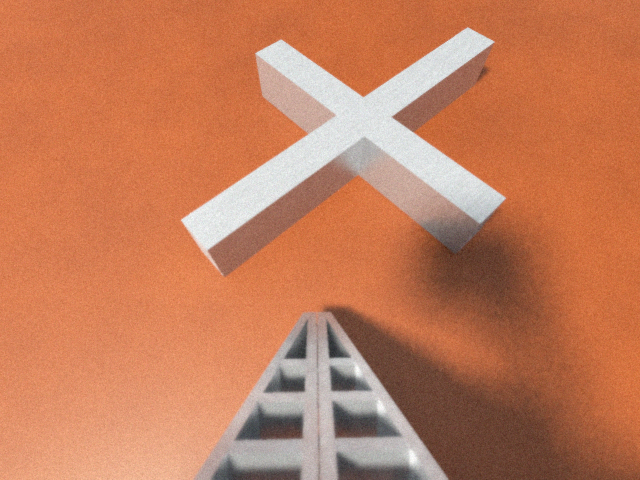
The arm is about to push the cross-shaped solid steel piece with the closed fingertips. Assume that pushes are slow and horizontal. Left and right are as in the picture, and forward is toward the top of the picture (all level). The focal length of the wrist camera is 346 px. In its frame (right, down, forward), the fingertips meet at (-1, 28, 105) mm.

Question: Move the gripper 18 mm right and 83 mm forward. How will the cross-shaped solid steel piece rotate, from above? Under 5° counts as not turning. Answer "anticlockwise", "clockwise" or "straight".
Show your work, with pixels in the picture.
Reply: The push goes from (317, 332) to (361, 131).
In the picture, it goes mostly up.
The center of mass is at (360, 137).
The push's line passes through the center of mass.
Pushing up, through the center of mass, slides it with almost no turn.
Answer: straight

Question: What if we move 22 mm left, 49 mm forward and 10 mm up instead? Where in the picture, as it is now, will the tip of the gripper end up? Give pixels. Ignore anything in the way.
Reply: (252, 181)

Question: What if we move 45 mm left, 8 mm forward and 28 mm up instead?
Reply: (132, 271)

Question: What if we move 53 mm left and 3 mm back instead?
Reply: (141, 341)

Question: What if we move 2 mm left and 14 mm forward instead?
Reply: (310, 288)
